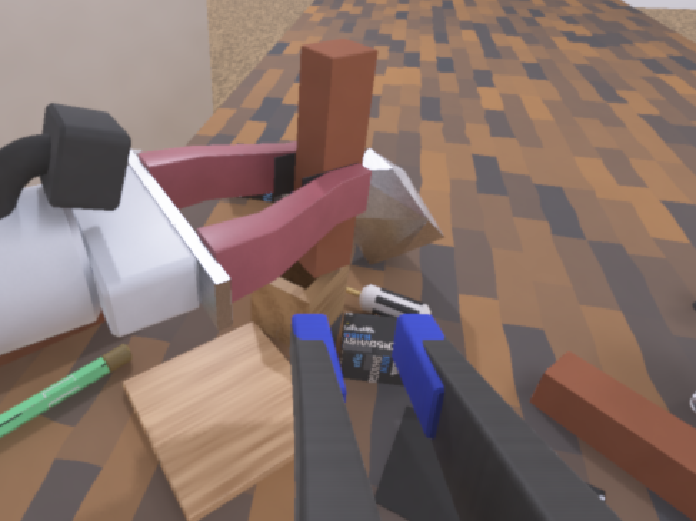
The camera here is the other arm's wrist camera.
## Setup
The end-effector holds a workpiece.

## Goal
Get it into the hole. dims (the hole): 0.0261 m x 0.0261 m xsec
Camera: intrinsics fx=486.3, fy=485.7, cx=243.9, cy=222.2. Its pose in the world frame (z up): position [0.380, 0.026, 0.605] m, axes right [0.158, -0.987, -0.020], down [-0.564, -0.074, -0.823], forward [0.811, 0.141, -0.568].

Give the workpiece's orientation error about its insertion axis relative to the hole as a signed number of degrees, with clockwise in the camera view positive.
25°
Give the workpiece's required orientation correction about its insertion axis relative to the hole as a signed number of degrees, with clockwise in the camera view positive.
-25°
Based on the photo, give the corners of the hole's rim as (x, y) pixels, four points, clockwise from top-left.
[266, 271], [292, 248], [330, 264], [306, 289]
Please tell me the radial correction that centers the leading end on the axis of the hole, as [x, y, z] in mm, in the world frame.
[-0.9, 11.6, 0.0]
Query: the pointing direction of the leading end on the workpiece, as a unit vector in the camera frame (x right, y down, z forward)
[0.02, 0.82, 0.57]
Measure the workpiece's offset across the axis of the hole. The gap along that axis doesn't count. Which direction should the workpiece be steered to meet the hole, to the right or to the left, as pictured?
It should be steered to the left.
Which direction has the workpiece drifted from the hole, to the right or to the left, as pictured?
It has drifted to the right.
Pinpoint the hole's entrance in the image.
[298, 268]
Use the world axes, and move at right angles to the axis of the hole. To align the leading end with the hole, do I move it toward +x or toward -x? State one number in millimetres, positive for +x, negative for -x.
-0.9
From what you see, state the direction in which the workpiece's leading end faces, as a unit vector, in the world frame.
[0.00, 0.00, -1.00]
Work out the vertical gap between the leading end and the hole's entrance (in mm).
6.3 mm
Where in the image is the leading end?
[320, 260]
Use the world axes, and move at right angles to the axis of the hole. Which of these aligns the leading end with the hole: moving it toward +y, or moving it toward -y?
+y
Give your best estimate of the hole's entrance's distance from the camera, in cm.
28.0 cm
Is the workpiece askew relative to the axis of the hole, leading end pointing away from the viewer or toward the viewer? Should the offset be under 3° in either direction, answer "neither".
neither
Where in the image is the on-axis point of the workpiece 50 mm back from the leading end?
[326, 182]
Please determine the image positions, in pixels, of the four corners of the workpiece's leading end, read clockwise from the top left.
[292, 255], [324, 243], [348, 265], [314, 277]
